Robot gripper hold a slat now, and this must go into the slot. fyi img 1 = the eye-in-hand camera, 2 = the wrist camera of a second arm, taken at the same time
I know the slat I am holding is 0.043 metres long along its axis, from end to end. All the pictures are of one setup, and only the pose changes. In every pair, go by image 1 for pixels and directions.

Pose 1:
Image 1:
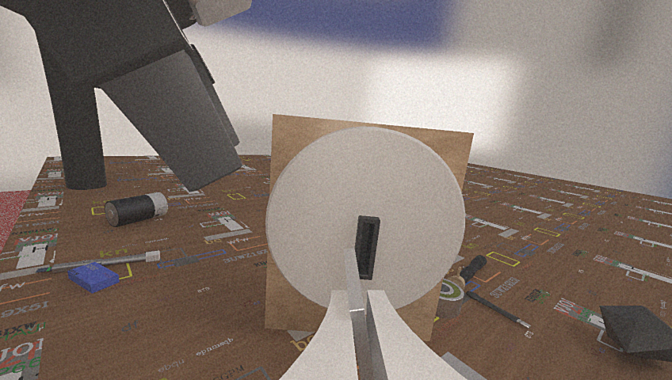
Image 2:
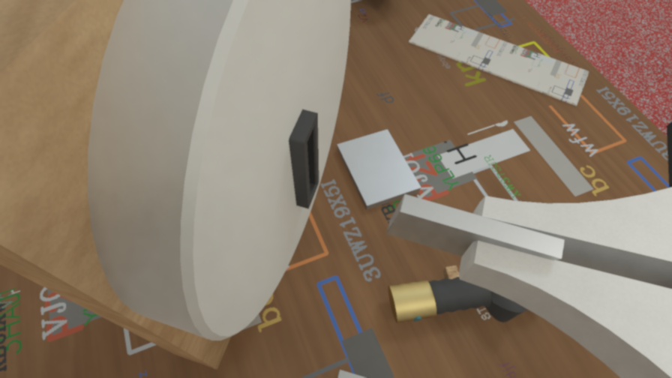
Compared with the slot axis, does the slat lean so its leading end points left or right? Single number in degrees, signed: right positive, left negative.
0.0

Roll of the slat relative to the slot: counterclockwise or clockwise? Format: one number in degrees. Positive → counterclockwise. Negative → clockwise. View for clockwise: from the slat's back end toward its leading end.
14.2

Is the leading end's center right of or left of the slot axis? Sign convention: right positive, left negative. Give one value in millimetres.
-9.1

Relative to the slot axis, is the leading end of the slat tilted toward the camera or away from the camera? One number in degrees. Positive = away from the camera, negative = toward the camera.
-2.5

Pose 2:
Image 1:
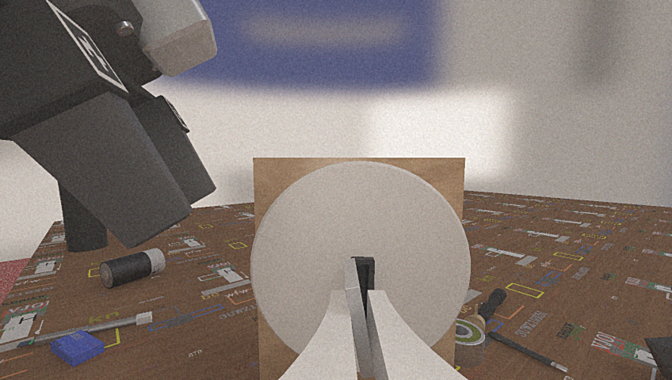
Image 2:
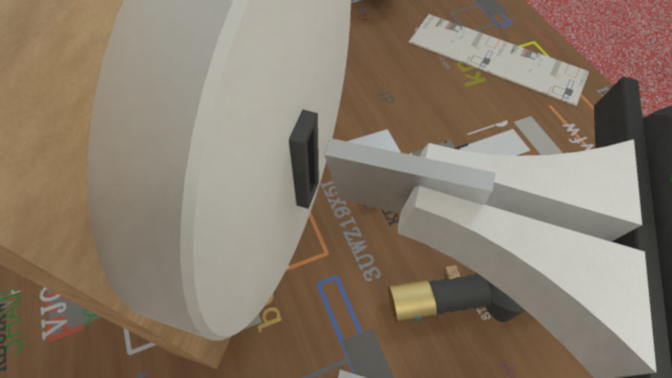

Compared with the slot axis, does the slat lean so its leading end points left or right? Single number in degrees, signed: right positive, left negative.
0.2

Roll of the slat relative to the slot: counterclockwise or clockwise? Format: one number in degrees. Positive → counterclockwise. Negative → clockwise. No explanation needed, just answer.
10.5

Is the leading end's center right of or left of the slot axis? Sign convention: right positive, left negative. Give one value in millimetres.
-3.2

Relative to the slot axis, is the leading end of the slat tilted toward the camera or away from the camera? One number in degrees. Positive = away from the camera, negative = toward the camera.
6.2

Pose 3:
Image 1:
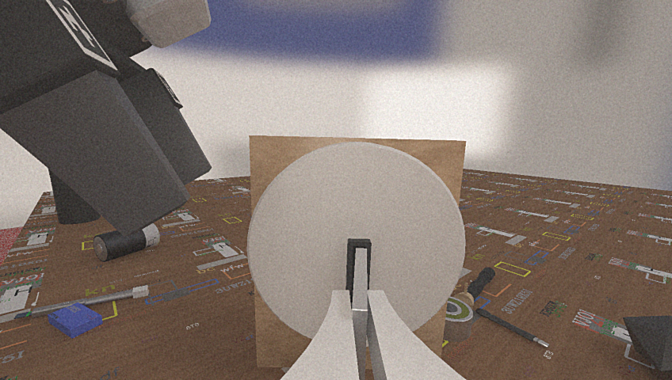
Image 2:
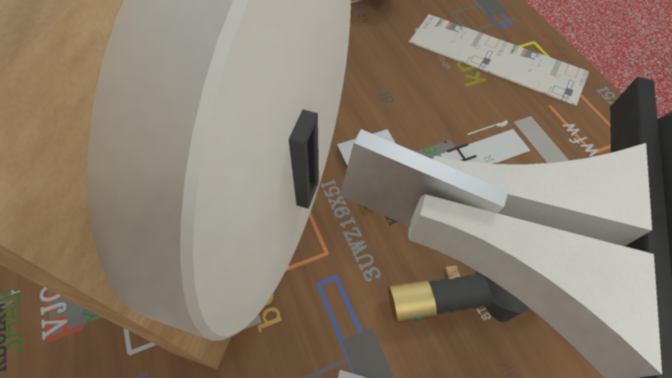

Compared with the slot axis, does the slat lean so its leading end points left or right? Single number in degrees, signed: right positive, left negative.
7.2

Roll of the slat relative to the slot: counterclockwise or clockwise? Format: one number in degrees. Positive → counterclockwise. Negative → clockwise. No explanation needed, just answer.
1.4

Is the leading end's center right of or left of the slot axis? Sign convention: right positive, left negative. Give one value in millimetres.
1.1

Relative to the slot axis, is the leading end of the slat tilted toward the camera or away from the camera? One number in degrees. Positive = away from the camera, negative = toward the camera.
-4.5

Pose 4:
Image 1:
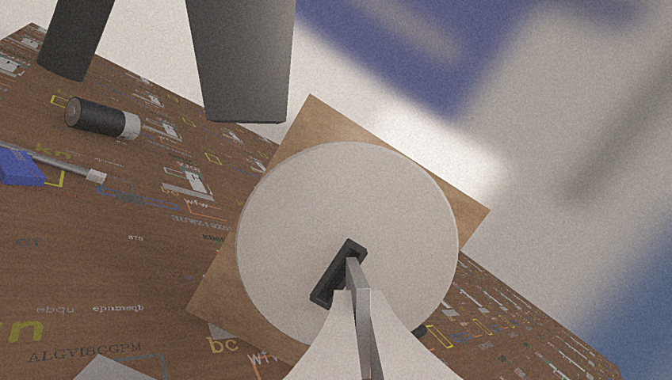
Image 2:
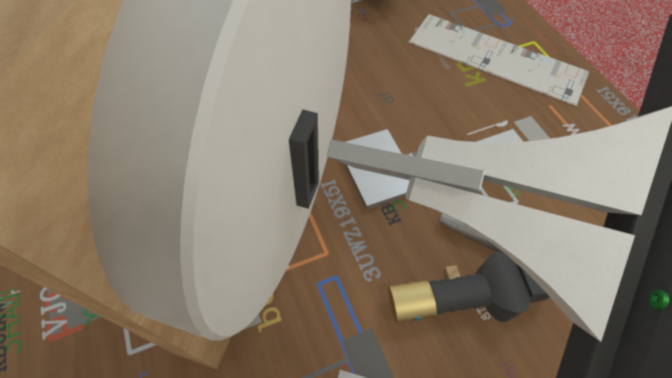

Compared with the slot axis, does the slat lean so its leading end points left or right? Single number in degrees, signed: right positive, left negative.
-2.8

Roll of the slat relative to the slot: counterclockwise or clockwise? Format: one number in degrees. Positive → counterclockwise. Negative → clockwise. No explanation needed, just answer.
31.9

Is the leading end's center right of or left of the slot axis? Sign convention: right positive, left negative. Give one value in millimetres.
5.9

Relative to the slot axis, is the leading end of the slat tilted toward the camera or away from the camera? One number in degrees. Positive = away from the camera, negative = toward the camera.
9.8

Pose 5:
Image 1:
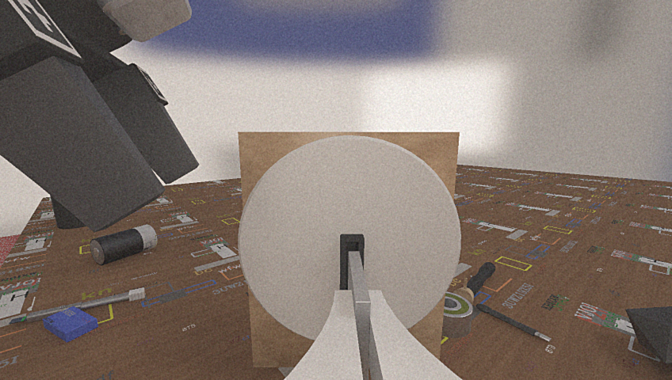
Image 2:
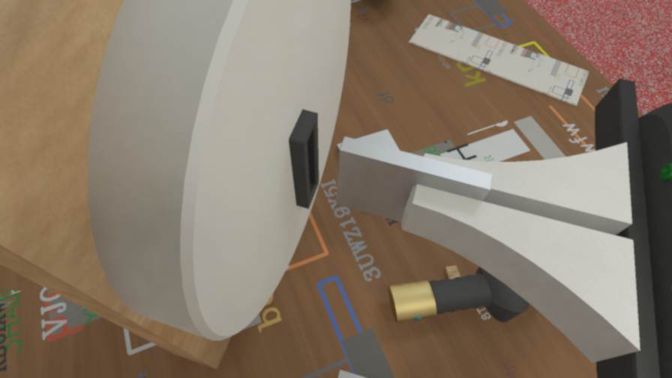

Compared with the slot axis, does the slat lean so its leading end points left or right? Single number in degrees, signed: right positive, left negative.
0.0

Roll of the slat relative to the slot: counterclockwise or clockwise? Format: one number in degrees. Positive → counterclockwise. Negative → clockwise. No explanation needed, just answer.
0.0

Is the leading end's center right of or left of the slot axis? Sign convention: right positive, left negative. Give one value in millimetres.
0.0

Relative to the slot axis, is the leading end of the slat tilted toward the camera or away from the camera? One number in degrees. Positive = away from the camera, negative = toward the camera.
0.0

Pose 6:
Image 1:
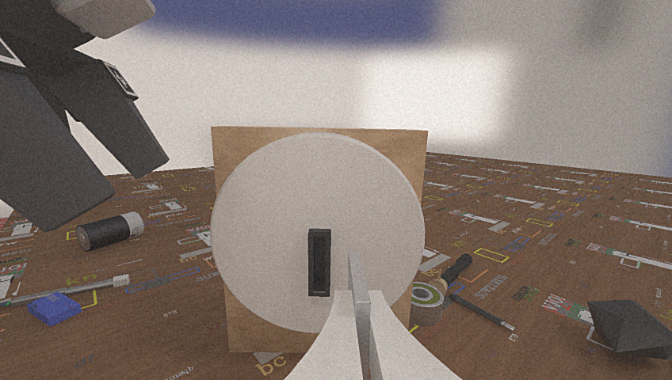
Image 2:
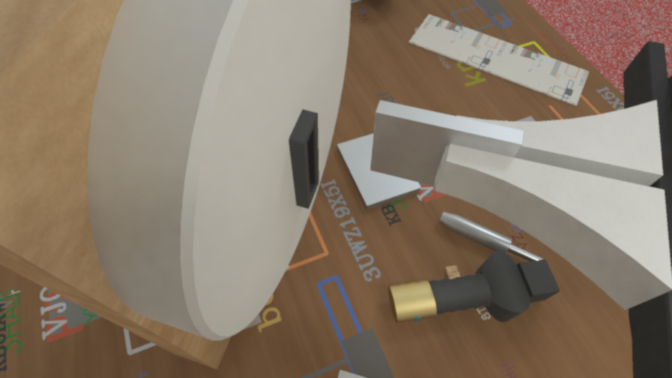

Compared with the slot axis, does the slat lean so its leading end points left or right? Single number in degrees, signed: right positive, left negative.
0.4

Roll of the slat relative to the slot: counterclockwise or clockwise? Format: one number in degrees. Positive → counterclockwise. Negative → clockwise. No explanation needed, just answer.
1.1

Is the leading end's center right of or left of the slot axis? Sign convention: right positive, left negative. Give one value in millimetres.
17.2

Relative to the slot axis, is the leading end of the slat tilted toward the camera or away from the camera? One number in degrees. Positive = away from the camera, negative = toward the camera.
2.6
